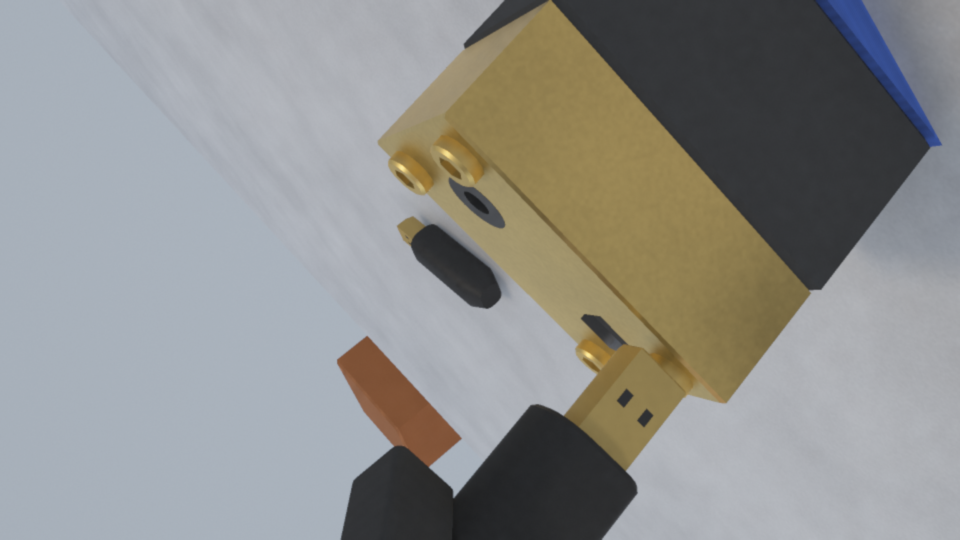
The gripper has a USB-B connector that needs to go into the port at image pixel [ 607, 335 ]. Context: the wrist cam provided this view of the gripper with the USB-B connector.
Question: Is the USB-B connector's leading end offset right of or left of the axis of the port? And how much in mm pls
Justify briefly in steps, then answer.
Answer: Tip at [649, 366], port at [607, 335]
Gap along the axis ≈ 2.9 mm
Pushed straight in, it lands at [664, 347]
Its miss has a component of 51.2 px right
Scale that way ≈ 8.14 px/mm
Offset = 51.2 / 8.14 = 6.3 mm
Answer: Right, 6.3 mm
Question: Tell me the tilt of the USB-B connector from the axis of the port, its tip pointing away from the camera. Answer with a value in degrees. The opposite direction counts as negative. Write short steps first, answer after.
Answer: Tip at [649, 366]
20 mm back along its center line: [542, 499]
If it were straight, that would be at [542, 499]
The difference has a component of 0.0 px toward the camera
At about 0.76 px/mm, that's 0.0 / 0.76 = 0.0 mm
Its back end leans asin(0.0 / 20) = 0° that way
Answer: 0
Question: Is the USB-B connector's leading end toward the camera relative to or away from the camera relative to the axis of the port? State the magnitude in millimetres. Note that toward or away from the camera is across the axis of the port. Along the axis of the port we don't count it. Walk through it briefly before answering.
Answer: Tip at [649, 366], port at [607, 335]
Gap along the axis ≈ 2.9 mm
Pushed straight in, it lands at [664, 347]
Its miss has a component of 25.4 px toward the camera
Scale that way ≈ 2.08 px/mm
Offset = 25.4 / 2.08 = 12.2 mm
Answer: Toward, 12.2 mm
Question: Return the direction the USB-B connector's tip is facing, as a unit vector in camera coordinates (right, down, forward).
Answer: [0.64, -0.74, 0.22]
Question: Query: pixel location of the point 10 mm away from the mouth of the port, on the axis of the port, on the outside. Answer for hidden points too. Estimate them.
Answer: [560, 393]
